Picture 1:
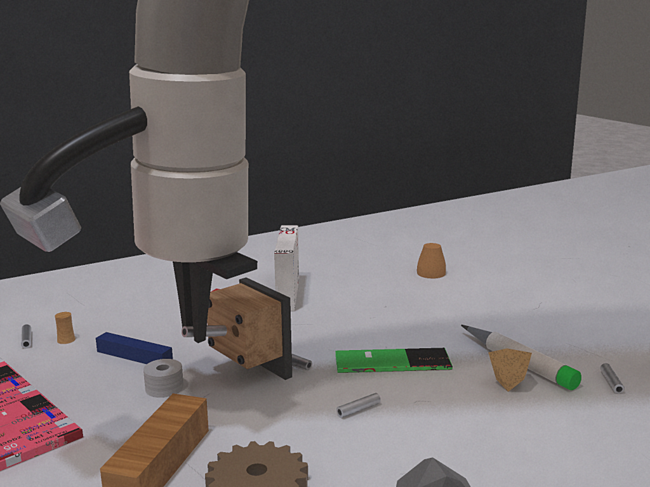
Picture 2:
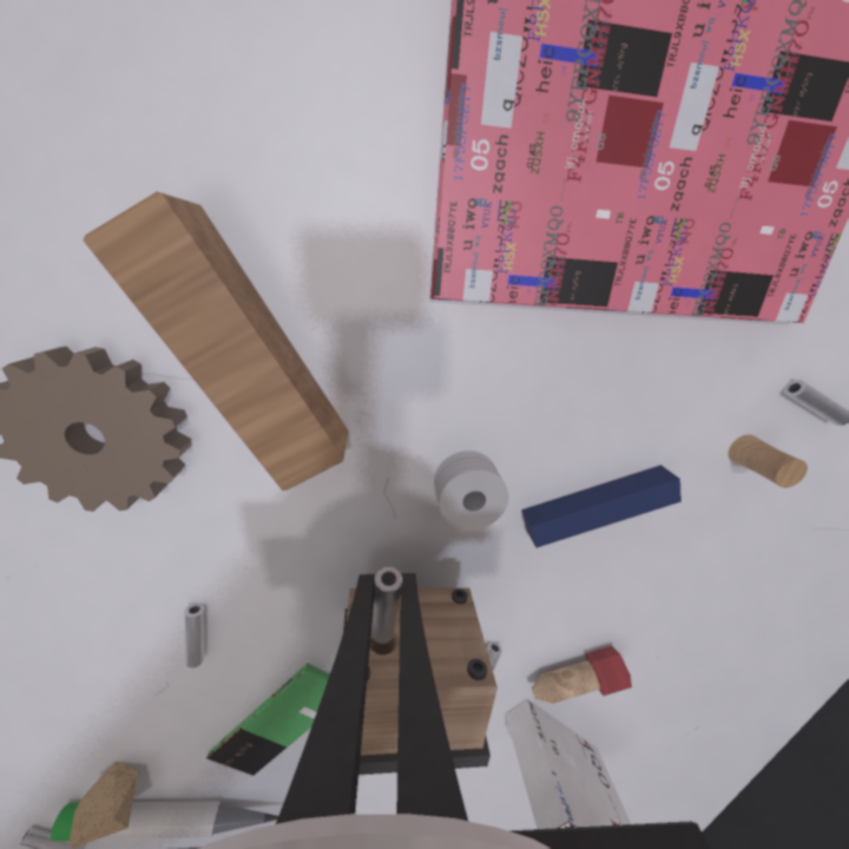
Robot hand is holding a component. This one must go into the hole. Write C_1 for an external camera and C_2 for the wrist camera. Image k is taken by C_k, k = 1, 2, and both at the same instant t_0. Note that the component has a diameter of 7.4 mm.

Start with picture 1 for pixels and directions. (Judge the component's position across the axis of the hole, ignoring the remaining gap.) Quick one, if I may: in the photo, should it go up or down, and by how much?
Down, 2.9 mm

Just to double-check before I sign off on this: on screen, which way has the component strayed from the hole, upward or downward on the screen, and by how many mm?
Upward, 2.9 mm

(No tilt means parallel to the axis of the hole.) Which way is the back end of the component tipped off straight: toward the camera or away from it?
The back end is tipped toward the camera.

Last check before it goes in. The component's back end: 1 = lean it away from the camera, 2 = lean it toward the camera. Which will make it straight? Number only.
1

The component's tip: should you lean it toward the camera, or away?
toward

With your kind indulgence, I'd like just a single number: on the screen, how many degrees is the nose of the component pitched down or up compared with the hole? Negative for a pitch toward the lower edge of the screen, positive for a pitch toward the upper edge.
-13°

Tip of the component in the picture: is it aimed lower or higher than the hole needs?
lower

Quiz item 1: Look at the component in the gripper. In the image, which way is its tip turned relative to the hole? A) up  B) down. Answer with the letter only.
B

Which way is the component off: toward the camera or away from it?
Toward the camera, 2.2 mm.

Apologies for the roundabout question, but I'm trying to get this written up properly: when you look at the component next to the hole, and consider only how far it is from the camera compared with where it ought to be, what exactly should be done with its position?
Move it farther from the camera
